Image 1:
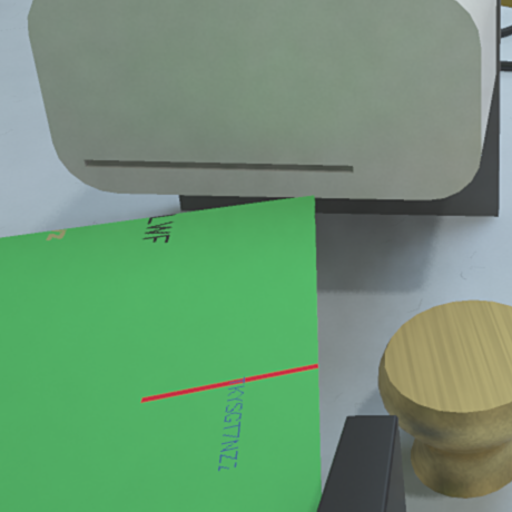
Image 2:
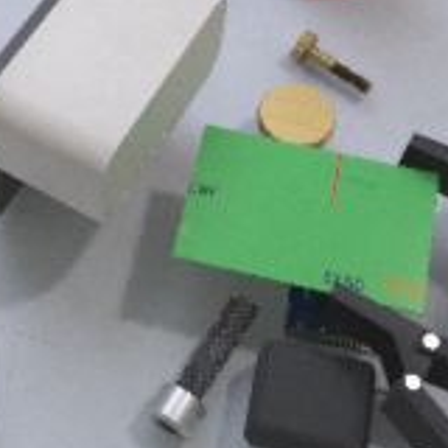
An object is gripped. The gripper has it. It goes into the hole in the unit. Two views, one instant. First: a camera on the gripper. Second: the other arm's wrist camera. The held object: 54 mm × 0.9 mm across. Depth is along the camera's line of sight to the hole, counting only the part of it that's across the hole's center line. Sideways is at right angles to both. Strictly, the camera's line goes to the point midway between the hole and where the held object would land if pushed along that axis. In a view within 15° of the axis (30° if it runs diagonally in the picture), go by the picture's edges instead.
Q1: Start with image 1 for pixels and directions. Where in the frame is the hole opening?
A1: [219, 166]
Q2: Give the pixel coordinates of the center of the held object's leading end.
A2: [162, 217]
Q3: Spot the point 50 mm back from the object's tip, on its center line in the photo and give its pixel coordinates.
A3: [99, 410]
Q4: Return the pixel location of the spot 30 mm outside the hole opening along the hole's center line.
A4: [150, 246]
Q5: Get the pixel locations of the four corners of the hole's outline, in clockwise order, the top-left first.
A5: [87, 159], [349, 165], [350, 172], [88, 167]
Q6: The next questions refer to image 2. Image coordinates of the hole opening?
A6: [150, 155]
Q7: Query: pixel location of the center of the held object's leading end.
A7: [189, 187]
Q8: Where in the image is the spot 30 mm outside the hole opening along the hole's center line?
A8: [223, 193]
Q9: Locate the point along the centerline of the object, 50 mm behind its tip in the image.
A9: [328, 219]
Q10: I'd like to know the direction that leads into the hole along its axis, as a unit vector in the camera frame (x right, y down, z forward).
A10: [-0.86, -0.45, 0.24]
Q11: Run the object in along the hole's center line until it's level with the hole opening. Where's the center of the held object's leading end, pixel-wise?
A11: [145, 165]
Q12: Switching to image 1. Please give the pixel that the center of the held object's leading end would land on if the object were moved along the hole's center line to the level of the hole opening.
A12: [202, 171]
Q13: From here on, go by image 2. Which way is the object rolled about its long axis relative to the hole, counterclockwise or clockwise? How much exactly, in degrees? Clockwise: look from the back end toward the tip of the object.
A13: counterclockwise, 2°
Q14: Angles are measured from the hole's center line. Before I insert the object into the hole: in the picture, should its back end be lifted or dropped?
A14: Dropped
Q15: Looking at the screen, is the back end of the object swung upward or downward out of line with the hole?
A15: upward
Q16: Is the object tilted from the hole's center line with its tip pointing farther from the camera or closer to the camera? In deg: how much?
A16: closer, 7°
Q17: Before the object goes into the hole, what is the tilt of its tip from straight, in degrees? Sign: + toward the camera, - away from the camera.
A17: +7°
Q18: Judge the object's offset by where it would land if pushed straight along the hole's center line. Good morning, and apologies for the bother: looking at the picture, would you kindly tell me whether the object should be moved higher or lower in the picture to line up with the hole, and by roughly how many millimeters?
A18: Higher, by 4 mm
